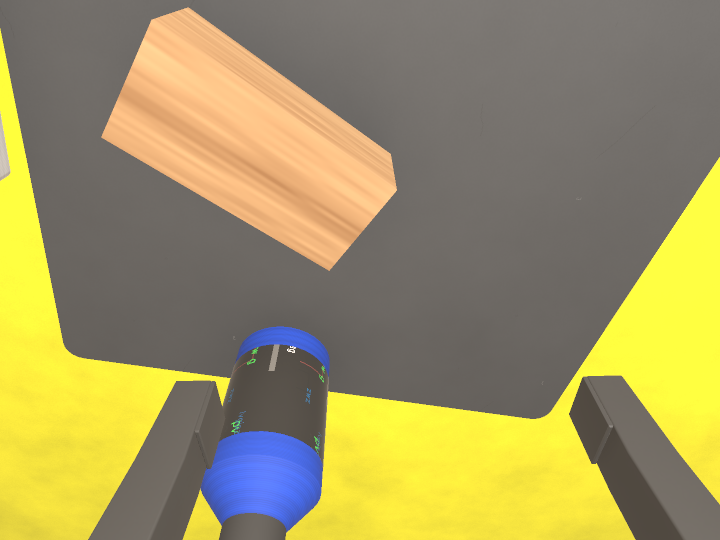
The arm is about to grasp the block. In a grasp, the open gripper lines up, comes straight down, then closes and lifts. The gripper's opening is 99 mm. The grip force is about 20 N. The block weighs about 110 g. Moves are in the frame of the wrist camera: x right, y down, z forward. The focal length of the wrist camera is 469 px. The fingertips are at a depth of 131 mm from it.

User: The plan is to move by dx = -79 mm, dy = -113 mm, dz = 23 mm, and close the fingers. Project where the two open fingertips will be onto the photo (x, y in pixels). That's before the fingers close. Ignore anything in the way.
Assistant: (1, 36) and (302, 33)

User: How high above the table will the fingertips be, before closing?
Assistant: 36 mm

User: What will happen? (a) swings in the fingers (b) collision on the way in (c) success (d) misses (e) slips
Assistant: e

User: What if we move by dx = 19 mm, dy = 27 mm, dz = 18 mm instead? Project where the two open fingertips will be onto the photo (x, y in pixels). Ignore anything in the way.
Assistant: (296, 468) and (608, 464)

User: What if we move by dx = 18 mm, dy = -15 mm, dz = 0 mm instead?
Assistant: (285, 346) and (639, 342)

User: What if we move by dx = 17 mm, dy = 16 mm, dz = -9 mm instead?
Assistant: (274, 471) and (656, 466)

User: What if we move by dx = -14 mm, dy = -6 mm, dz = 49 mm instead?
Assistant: (222, 347) and (479, 344)
